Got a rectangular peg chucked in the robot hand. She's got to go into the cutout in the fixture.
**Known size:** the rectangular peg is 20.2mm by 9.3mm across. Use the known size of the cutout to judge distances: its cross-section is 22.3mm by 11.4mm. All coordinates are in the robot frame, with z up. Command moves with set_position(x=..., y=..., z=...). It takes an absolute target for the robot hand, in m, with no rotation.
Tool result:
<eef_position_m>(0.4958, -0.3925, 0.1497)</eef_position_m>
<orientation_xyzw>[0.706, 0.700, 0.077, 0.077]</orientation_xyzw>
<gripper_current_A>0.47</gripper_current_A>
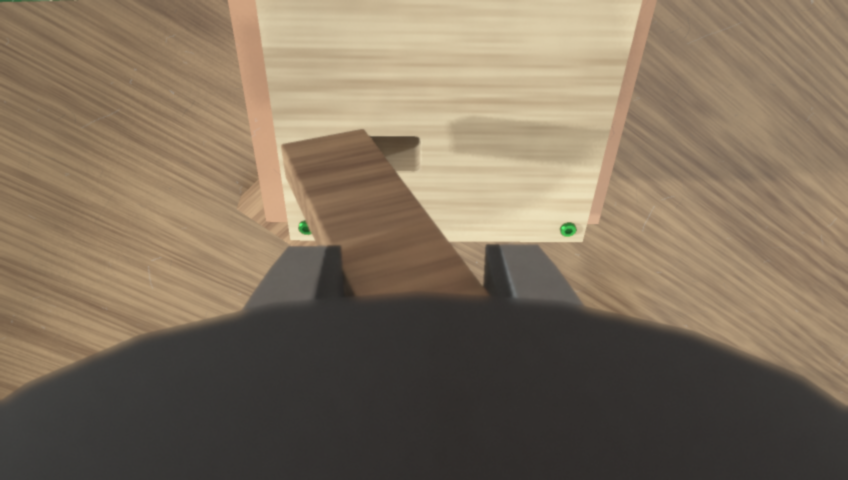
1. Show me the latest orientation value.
[0.706, 0.700, 0.077, 0.077]
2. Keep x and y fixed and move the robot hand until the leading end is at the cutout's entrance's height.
set_position(x=0.4958, y=-0.3925, z=0.1300)
